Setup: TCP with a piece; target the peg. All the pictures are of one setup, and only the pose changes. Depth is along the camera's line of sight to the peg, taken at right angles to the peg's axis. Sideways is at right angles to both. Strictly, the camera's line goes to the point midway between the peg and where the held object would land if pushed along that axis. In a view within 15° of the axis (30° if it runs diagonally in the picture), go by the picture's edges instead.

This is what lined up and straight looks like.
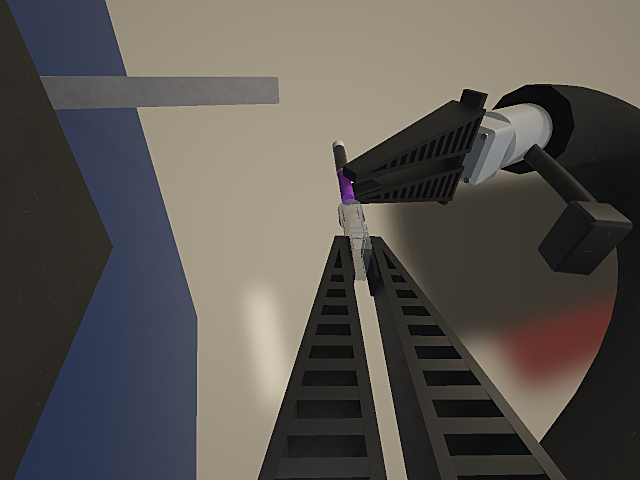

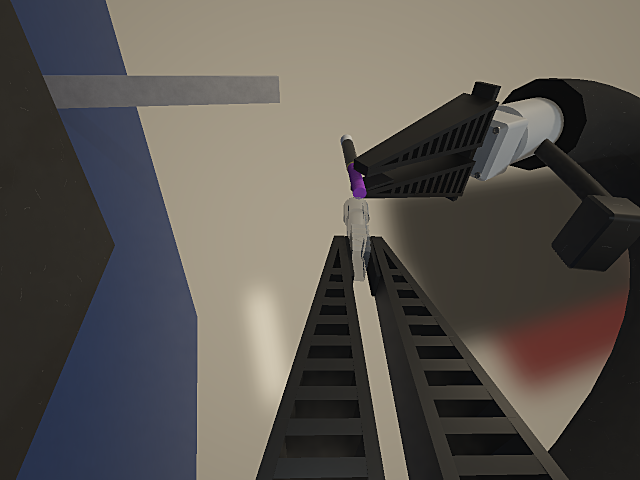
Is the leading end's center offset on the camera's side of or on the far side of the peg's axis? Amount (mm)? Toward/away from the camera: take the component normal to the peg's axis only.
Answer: 2.6 mm to the far side
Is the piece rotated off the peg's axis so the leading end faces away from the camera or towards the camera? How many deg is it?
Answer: 2 degrees towards
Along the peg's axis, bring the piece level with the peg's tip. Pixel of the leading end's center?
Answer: (354, 199)

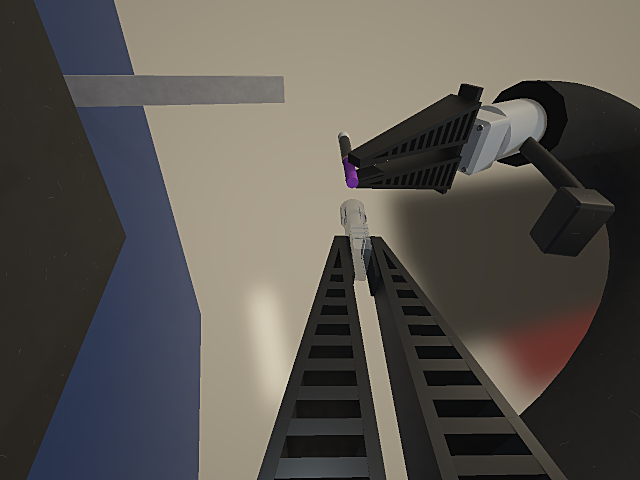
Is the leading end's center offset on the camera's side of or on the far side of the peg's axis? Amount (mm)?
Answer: 0.8 mm to the camera's side
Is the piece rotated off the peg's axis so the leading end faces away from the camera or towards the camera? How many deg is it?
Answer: 0 degrees
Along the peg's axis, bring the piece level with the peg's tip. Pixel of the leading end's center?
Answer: (347, 182)

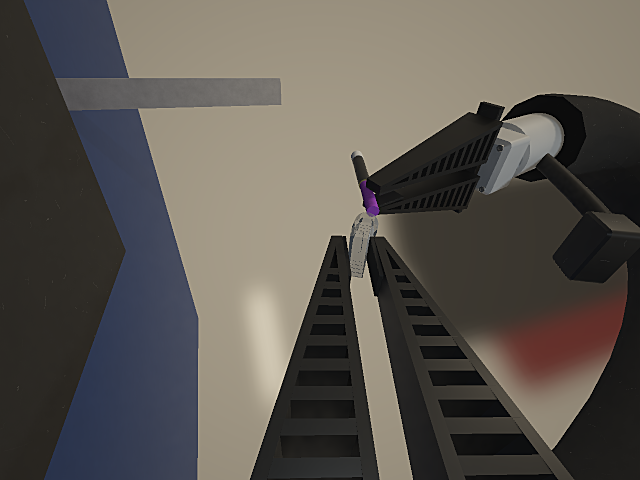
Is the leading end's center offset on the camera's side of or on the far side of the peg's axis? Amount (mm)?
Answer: 2.1 mm to the camera's side
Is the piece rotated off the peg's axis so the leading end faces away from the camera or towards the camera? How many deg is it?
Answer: 20 degrees away
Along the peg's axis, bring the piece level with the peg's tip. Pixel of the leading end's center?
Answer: (363, 211)

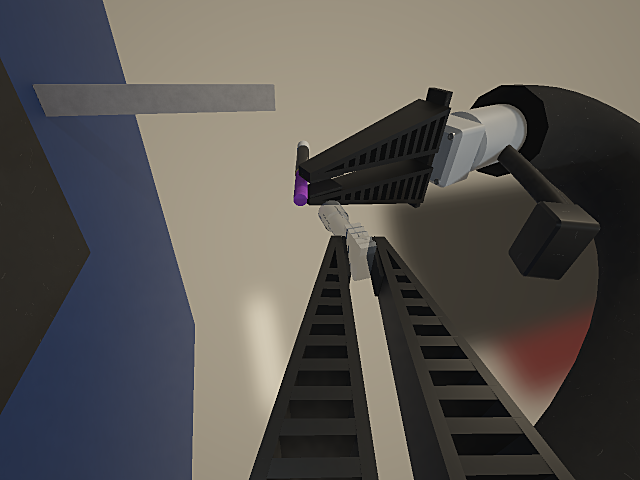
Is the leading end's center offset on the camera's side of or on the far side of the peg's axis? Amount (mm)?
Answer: 4.4 mm to the far side
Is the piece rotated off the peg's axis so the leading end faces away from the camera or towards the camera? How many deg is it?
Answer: 1 degree towards
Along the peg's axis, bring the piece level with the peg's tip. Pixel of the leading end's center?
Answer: (329, 206)

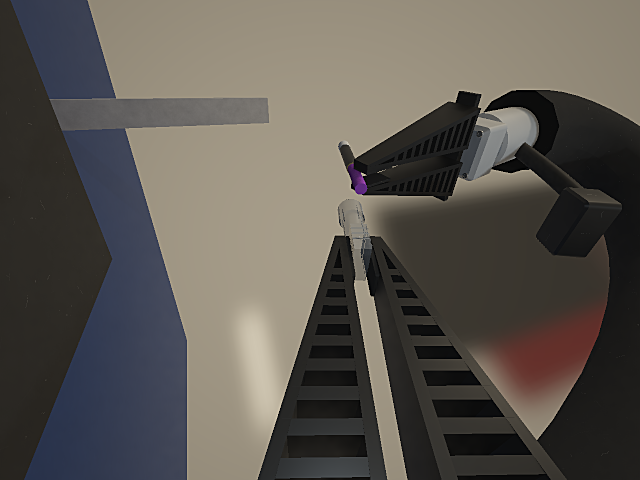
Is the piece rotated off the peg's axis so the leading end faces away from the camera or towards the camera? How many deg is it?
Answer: 2 degrees towards
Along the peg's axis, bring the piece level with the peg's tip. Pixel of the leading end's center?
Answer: (344, 191)

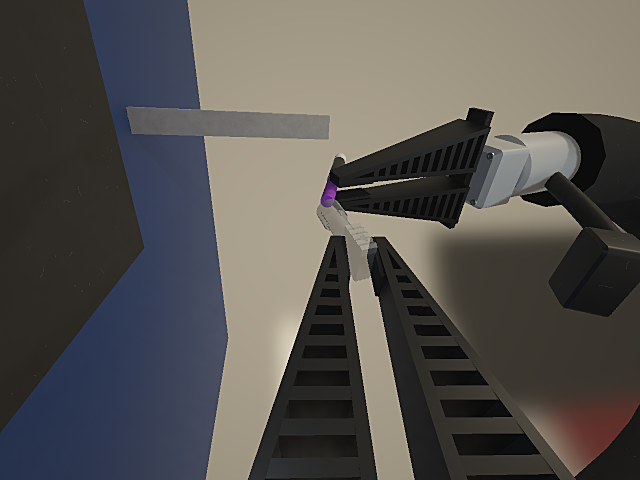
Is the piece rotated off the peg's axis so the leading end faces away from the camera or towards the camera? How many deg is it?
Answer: 1 degree towards
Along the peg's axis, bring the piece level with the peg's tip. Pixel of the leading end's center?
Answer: (330, 202)

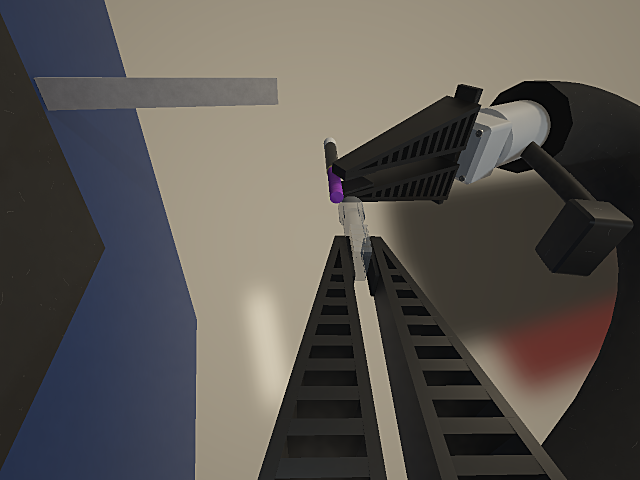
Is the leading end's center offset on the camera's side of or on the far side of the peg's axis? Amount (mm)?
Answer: 3.7 mm to the far side
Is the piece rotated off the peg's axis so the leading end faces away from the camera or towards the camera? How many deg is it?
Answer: 4 degrees towards
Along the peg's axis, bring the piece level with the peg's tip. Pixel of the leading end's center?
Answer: (349, 201)
